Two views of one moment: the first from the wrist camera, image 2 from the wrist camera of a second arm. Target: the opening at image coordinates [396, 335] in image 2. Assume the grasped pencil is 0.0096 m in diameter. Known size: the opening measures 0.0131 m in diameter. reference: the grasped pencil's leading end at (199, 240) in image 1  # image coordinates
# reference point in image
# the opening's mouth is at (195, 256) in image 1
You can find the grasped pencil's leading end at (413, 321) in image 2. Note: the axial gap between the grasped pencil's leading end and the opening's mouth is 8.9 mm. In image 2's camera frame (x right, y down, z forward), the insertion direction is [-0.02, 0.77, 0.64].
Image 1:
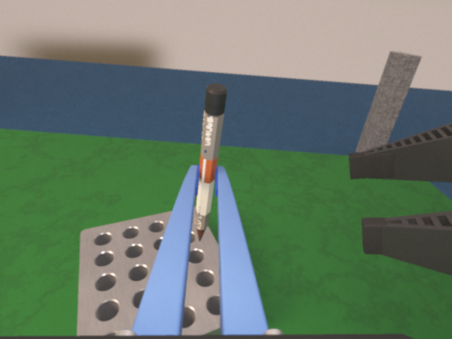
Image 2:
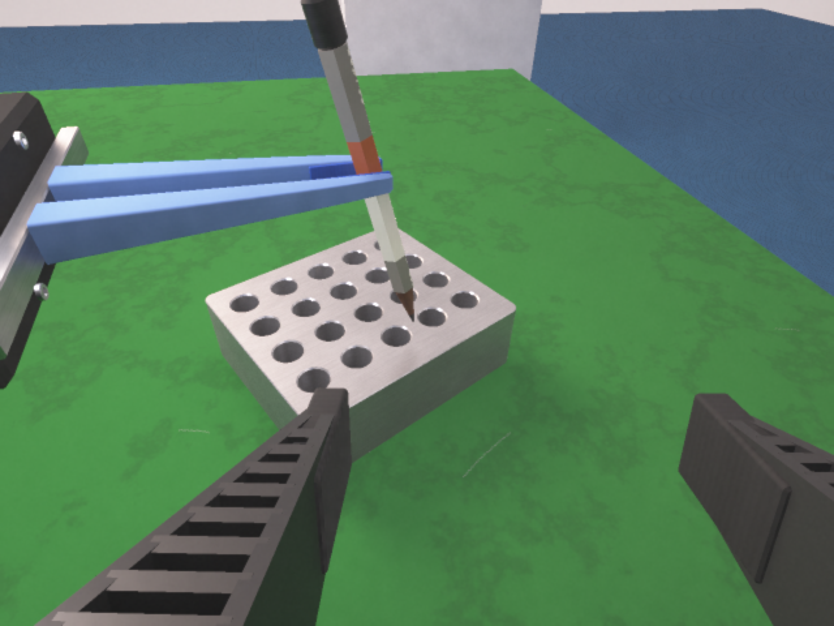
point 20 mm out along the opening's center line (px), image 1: (196, 236)
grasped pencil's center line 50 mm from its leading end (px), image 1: (204, 199)
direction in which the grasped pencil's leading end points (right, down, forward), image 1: [-0.13, 0.72, 0.68]
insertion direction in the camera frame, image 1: [-0.07, 0.86, 0.50]
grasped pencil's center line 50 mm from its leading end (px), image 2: (386, 231)
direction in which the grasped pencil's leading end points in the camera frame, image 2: [0.19, 0.67, 0.72]
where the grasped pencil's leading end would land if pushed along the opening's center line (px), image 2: (413, 336)
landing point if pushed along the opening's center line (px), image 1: (199, 249)
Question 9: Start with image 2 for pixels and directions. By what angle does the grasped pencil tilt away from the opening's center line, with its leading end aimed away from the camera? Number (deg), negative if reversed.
+7
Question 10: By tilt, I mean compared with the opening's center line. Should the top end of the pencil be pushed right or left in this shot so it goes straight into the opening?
Right.
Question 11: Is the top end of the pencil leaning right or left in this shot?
Left.
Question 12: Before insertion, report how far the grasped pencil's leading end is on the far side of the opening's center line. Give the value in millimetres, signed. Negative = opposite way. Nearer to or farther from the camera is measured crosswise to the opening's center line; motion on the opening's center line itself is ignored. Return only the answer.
-0.3
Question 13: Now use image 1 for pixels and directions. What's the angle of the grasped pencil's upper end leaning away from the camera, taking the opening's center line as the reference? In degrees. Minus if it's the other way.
-14
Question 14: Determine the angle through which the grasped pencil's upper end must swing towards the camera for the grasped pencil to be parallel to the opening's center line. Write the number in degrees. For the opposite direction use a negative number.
-14
